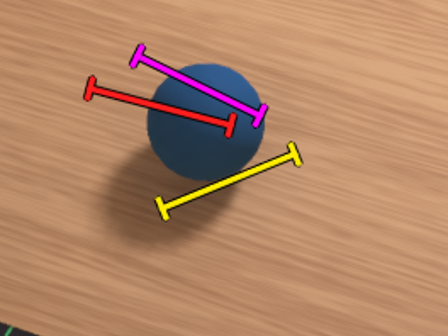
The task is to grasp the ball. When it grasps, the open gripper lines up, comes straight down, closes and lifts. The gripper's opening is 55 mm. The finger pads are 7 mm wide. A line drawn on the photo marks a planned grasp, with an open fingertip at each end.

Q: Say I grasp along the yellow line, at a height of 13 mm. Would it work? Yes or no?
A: No
